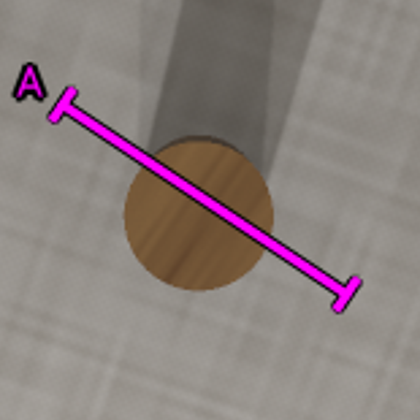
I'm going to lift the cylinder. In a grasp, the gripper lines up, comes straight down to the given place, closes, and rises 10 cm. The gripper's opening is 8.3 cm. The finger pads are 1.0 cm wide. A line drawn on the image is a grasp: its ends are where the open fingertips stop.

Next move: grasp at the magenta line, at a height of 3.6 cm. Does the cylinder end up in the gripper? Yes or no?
Yes
